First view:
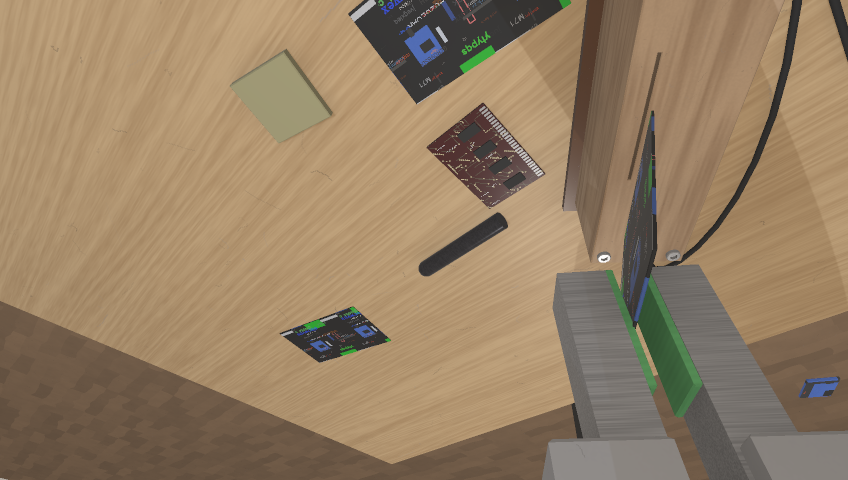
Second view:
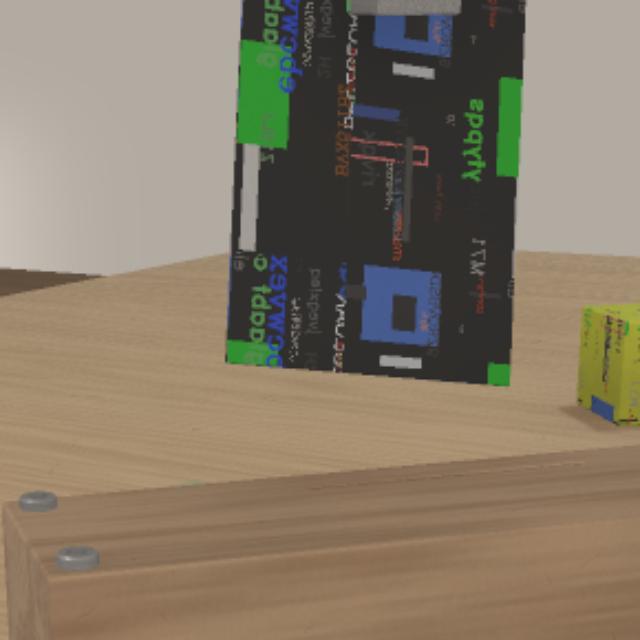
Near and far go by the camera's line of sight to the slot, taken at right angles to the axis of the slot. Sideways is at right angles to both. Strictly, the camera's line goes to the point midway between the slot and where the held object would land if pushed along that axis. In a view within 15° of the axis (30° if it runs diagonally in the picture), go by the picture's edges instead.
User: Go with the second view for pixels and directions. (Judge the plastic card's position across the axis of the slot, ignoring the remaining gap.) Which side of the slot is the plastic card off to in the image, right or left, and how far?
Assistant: Left, 14.0 mm

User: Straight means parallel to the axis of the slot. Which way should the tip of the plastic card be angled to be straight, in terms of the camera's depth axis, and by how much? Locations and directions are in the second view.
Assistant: Away from the camera, 18.6°
